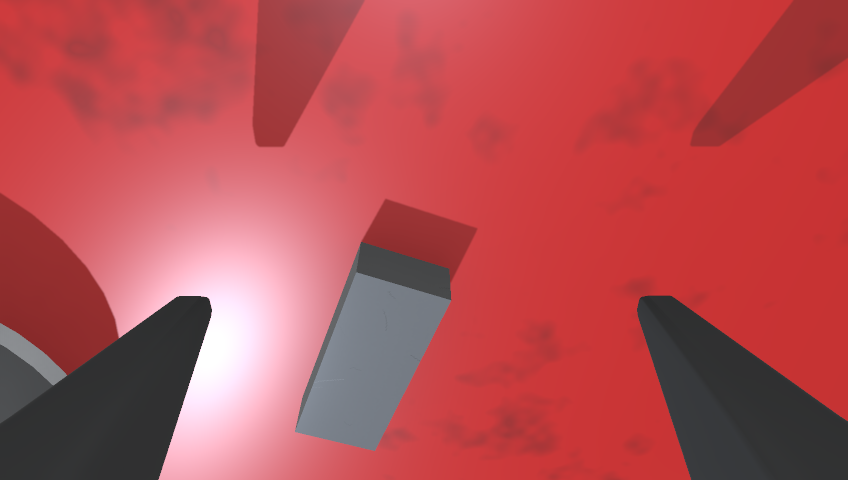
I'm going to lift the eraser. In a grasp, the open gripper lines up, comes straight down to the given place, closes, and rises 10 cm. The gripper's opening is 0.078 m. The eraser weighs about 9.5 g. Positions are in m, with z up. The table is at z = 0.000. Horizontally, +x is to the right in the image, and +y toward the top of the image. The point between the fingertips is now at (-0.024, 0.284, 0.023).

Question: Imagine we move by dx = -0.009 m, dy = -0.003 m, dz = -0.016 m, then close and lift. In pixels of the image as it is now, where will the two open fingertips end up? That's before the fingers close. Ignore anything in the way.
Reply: (193, 266) and (569, 266)

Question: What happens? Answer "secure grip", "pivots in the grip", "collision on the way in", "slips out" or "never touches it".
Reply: slips out

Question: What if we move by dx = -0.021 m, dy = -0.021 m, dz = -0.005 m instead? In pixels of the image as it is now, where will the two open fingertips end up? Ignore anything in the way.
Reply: (135, 365) and (509, 365)

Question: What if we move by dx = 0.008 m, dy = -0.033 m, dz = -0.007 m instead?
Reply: (285, 402) and (637, 402)
